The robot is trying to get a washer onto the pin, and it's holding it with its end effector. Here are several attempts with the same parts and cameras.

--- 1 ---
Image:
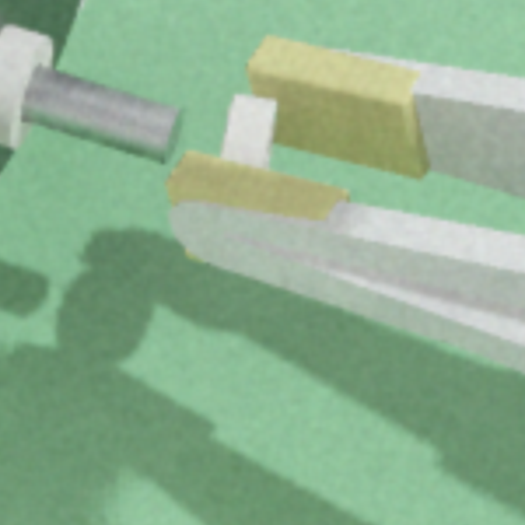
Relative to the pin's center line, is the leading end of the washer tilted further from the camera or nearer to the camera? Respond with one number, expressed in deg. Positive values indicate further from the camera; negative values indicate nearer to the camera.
-6

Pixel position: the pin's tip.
x=174, y=136

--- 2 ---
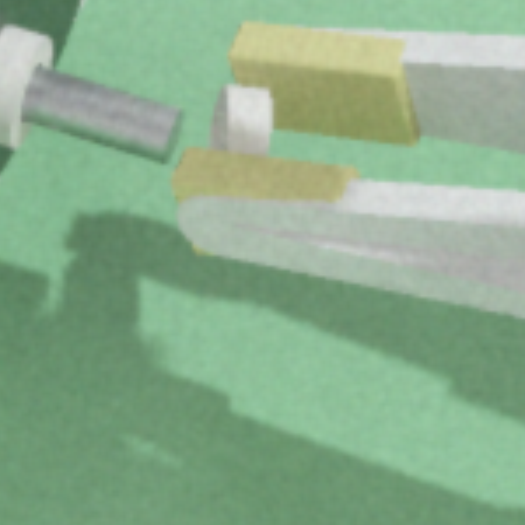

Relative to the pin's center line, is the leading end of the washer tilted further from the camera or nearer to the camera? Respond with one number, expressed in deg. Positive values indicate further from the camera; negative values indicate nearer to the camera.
-18

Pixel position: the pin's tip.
x=174, y=136

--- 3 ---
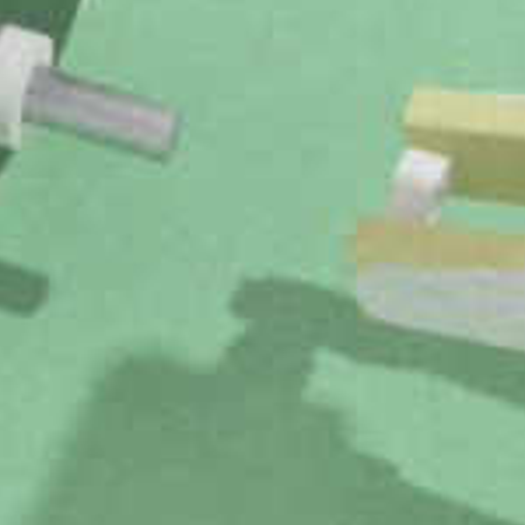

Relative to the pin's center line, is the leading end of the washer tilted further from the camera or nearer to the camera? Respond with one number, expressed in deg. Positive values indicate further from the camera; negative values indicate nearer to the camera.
0

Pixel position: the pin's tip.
x=174, y=136

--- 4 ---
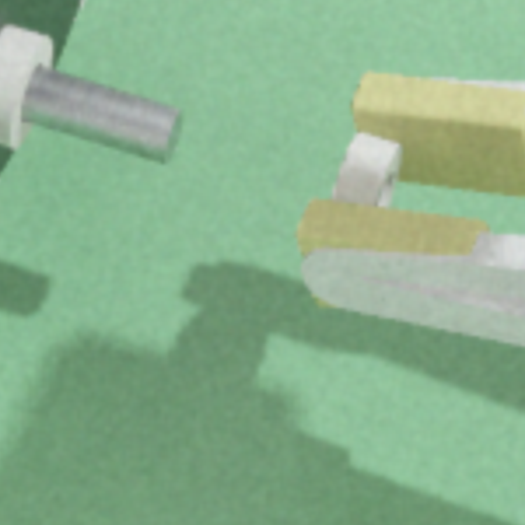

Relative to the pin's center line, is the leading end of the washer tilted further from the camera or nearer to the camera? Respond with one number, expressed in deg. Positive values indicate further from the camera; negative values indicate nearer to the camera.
0

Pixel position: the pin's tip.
x=174, y=136

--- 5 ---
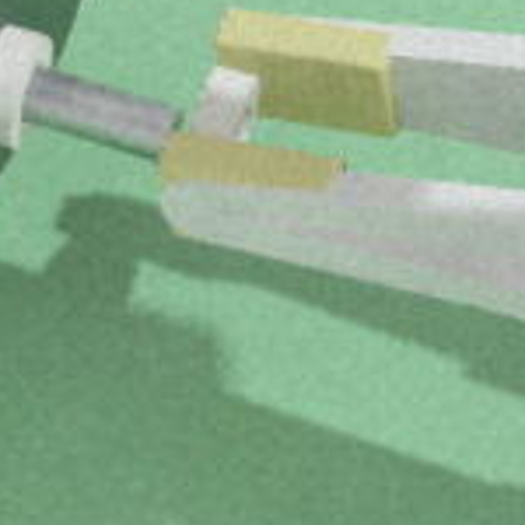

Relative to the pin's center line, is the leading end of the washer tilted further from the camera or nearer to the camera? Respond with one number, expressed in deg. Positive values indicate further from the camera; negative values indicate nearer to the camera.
-1

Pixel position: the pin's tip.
x=174, y=136

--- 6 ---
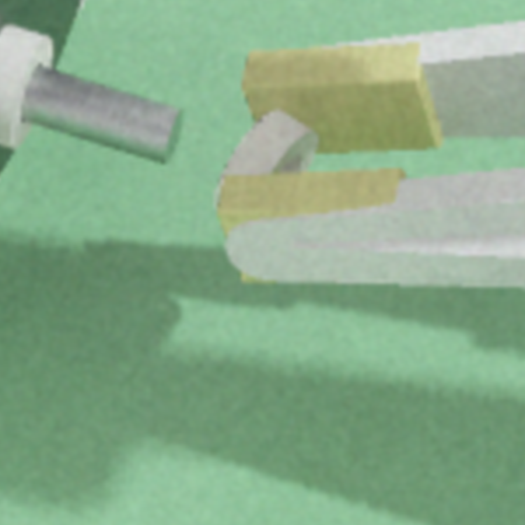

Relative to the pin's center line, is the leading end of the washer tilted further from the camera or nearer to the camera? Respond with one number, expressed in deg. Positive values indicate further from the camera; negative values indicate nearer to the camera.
8

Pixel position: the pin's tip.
x=174, y=136

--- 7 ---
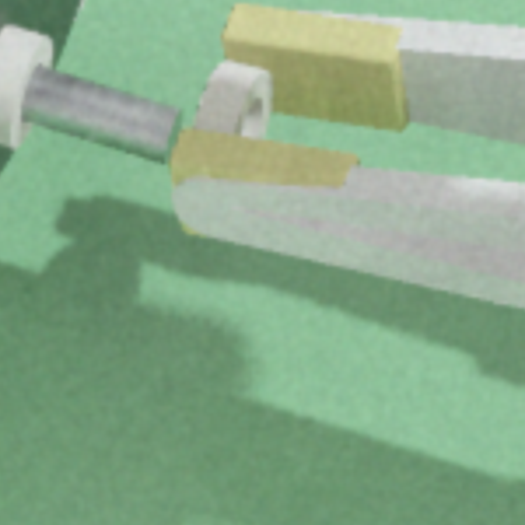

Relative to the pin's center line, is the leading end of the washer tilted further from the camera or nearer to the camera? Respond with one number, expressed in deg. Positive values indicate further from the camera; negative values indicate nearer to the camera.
6

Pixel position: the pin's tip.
x=174, y=136

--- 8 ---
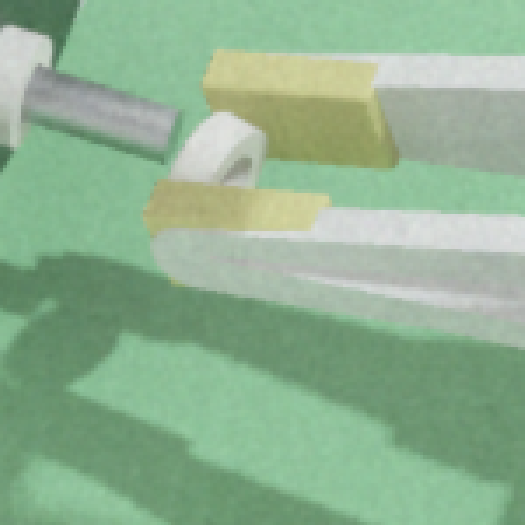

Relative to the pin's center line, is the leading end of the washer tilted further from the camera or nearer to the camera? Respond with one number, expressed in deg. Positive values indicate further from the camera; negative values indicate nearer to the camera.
12

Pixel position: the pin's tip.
x=174, y=136
